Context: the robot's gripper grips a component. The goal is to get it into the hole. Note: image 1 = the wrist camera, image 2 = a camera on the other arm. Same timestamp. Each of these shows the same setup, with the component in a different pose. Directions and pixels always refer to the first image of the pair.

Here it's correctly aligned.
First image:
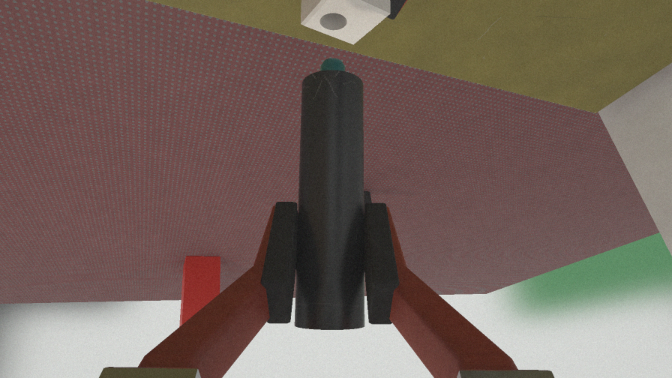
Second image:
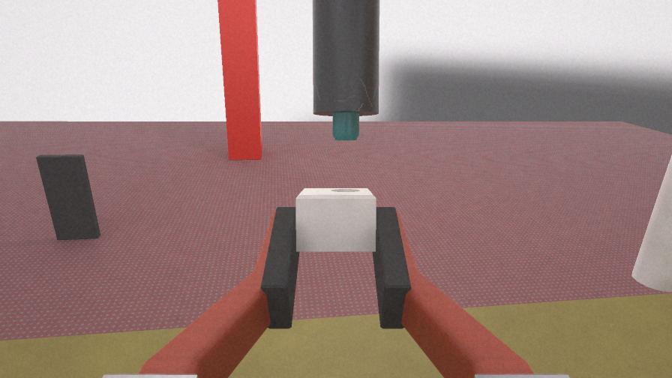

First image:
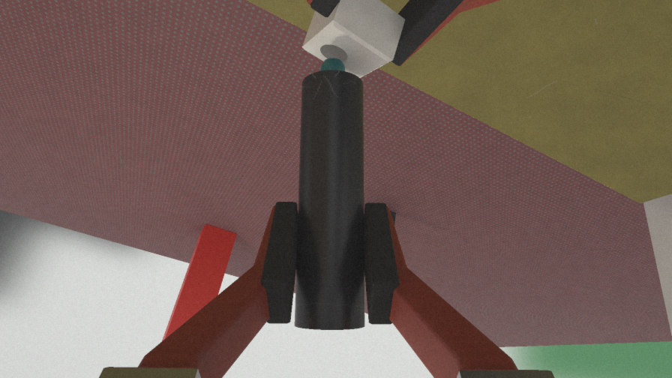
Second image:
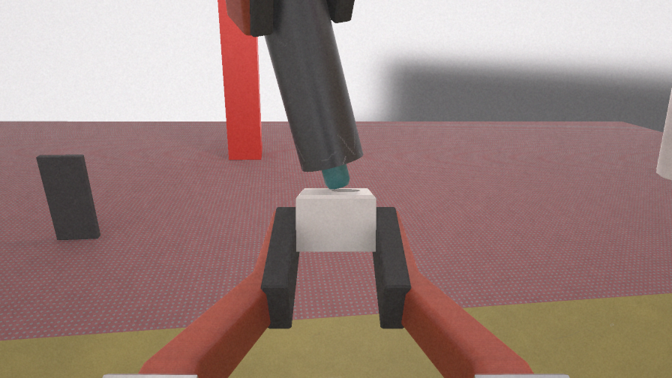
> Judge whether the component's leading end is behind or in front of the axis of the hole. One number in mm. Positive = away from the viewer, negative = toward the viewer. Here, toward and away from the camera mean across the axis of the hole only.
4.1
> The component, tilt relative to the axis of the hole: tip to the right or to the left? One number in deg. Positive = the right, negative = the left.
-16.2
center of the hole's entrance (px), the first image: [333, 53]
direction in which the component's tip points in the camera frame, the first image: [0.01, -0.98, 0.22]

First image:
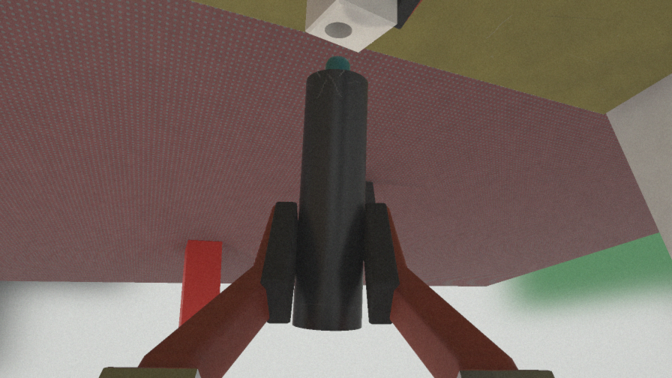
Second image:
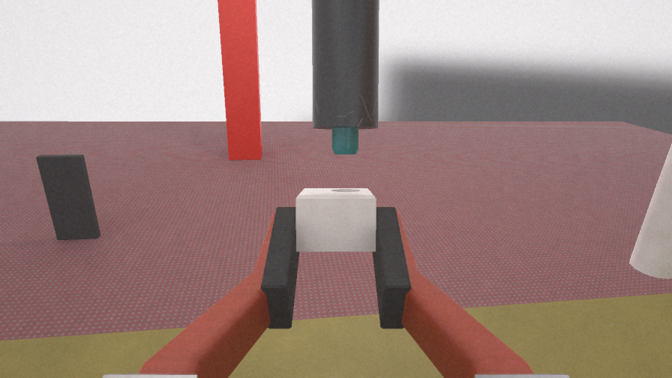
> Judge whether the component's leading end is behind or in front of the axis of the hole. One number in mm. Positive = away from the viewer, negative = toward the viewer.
-0.2
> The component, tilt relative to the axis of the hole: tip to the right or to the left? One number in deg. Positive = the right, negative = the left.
-0.1
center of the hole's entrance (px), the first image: [338, 30]
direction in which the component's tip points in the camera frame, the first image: [0.04, -0.98, 0.19]

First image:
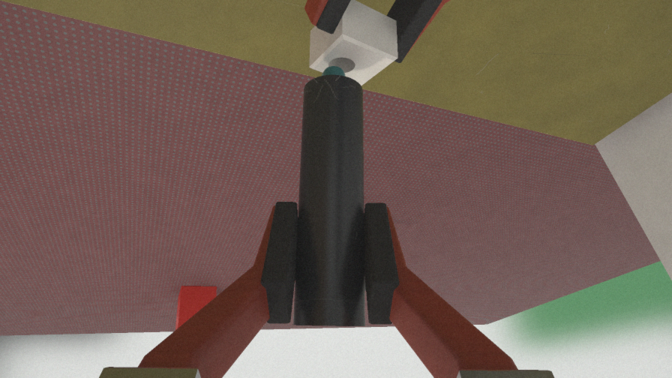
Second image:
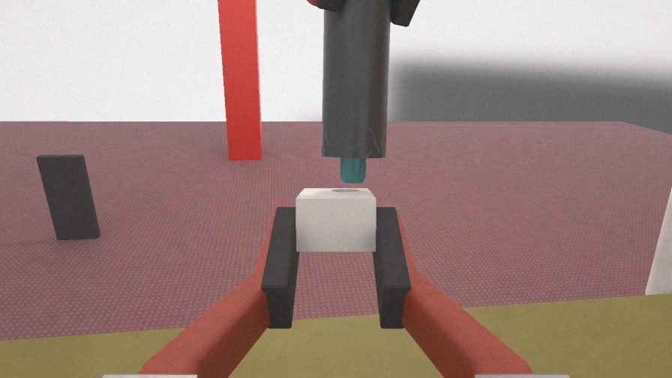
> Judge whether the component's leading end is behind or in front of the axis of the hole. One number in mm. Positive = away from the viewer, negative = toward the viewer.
0.1
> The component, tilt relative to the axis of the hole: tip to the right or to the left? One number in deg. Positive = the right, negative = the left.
0.3
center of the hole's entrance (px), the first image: [341, 65]
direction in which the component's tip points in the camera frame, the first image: [0.01, -0.95, 0.32]

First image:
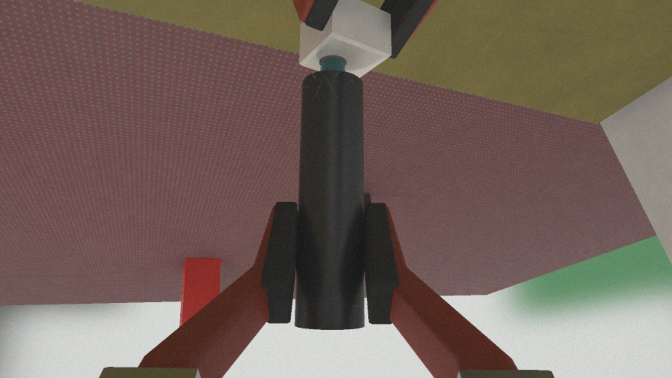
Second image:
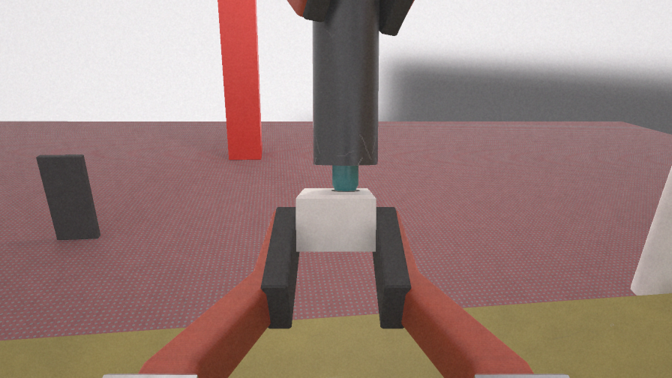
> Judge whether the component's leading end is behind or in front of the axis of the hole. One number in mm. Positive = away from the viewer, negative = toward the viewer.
0.2
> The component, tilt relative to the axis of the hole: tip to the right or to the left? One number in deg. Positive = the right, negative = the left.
0.0
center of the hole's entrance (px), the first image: [332, 62]
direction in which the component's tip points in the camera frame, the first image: [0.01, -0.98, 0.22]
